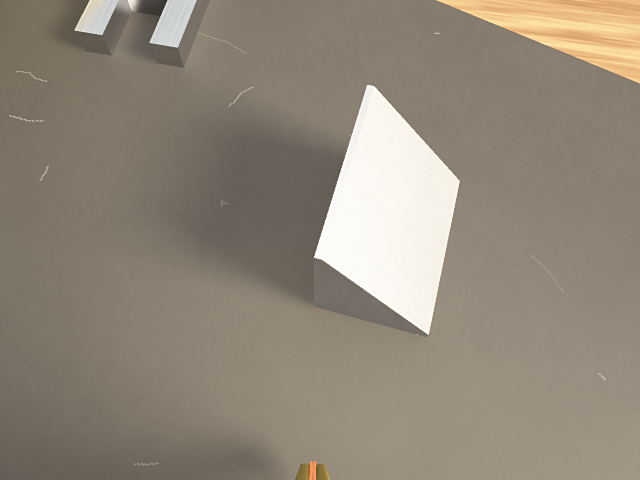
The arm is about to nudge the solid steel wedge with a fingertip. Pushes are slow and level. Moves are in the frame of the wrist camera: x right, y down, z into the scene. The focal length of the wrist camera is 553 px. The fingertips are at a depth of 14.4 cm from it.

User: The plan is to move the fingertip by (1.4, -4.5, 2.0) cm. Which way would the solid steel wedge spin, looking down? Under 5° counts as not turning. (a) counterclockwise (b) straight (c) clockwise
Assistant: b
